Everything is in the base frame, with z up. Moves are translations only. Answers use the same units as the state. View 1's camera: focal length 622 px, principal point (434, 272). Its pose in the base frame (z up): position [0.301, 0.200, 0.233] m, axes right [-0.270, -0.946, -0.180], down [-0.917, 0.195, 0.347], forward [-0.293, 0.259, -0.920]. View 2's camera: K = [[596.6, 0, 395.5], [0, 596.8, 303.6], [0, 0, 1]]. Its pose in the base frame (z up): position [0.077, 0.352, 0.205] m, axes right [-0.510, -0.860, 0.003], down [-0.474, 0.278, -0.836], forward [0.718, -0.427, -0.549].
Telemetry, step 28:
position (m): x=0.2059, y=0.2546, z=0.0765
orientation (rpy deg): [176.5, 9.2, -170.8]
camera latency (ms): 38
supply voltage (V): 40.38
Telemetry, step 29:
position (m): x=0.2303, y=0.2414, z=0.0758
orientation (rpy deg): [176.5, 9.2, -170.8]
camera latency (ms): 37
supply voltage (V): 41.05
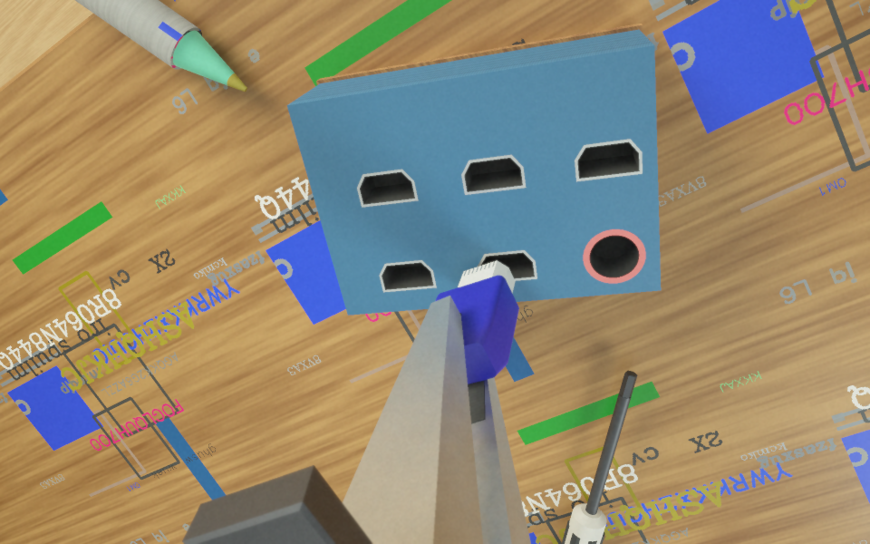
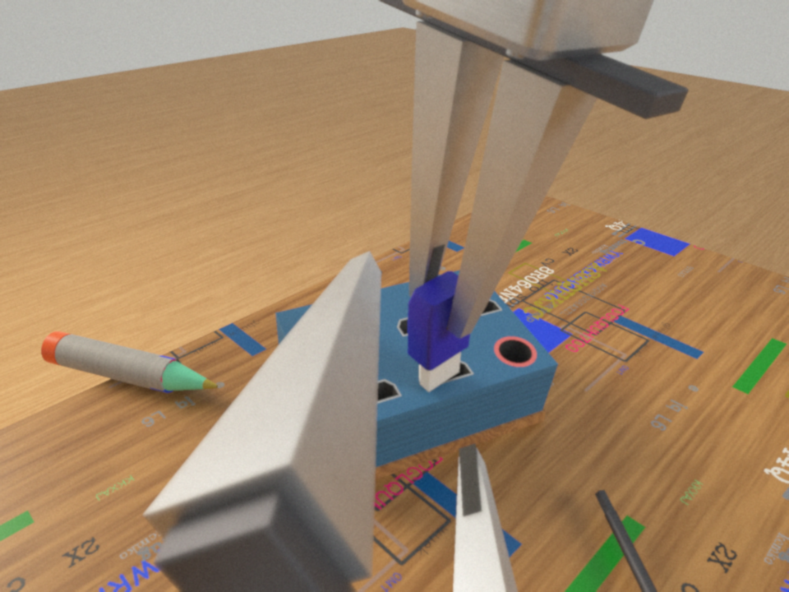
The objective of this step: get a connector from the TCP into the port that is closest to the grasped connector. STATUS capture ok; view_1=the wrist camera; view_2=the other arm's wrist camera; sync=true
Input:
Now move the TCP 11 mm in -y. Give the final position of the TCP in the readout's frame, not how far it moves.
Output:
x=0.2303, y=0.2304, z=0.0758
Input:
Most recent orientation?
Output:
[176.5, 9.2, -170.8]
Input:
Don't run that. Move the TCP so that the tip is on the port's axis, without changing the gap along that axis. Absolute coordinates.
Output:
x=0.2316, y=0.2342, z=0.0761
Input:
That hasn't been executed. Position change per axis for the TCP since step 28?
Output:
x=0.0244, y=-0.0132, z=-0.0007
